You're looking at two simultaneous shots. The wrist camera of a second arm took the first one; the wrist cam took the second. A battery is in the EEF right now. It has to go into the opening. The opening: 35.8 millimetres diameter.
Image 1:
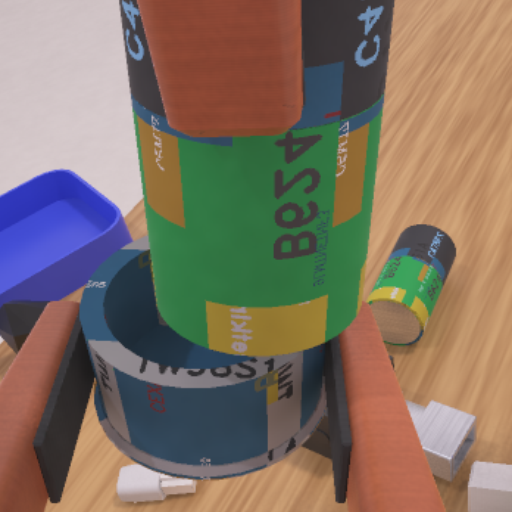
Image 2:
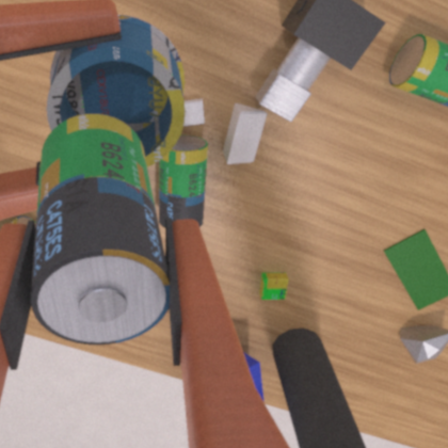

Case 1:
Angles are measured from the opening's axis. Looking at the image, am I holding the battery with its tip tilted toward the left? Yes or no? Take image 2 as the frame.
Yes

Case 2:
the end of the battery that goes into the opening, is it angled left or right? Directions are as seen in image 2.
left

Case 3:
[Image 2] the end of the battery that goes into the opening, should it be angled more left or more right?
right

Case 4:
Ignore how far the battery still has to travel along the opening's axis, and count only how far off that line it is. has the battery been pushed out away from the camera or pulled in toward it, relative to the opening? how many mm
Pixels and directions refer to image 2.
pushed out away from the camera, 12 mm

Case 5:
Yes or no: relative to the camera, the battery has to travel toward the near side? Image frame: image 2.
Yes

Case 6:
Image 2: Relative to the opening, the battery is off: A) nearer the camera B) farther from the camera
B

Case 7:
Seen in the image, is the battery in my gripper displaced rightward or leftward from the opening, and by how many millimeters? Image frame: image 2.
Leftward, 6 mm

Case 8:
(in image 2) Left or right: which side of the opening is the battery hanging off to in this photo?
left

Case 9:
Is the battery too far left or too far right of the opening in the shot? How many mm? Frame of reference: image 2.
Left, 6 mm
